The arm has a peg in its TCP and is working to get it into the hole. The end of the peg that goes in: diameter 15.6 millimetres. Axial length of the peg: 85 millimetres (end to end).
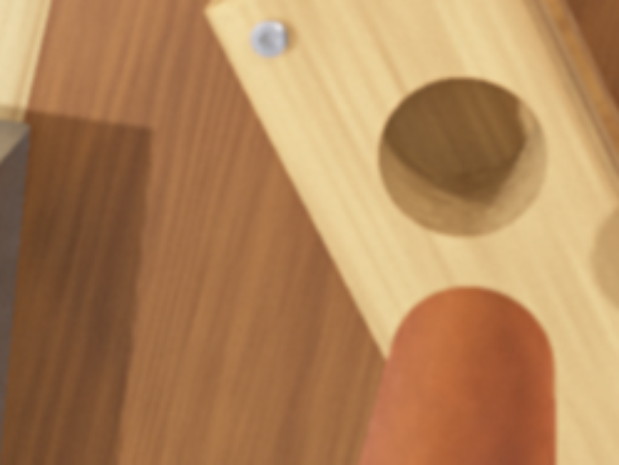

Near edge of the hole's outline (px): x=461, y=76
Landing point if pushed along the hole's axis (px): x=471, y=255
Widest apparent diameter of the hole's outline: 171 px
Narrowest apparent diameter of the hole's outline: 160 px
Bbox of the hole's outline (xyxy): [377, 76, 548, 237]
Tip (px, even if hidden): x=472, y=356
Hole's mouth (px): x=462, y=158
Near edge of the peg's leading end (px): x=472, y=296
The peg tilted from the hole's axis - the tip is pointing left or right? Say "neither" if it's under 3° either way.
Right
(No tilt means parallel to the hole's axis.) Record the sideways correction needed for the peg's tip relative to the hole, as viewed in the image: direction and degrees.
Left, 4°
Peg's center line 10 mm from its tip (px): x=466, y=412
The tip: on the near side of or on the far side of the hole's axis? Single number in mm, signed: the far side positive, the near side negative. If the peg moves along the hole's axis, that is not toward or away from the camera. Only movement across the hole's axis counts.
11.4
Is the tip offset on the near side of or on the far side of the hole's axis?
Far side
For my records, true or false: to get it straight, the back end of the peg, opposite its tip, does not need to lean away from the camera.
False
